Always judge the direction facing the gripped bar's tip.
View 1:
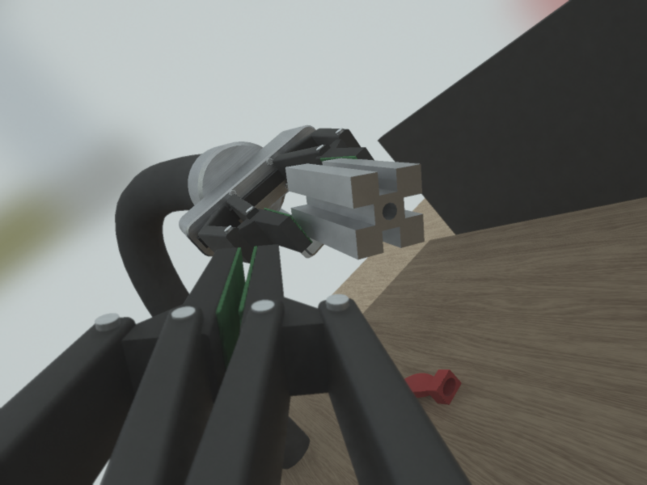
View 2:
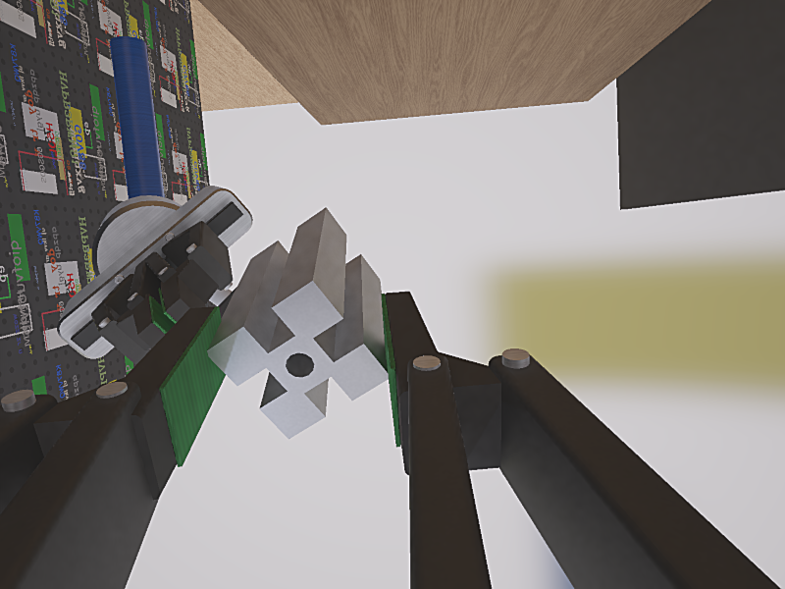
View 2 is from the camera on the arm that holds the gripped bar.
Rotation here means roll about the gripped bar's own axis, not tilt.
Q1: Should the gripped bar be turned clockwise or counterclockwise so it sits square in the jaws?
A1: counterclockwise
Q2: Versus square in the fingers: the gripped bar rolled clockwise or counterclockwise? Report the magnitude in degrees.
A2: 30 deg clockwise
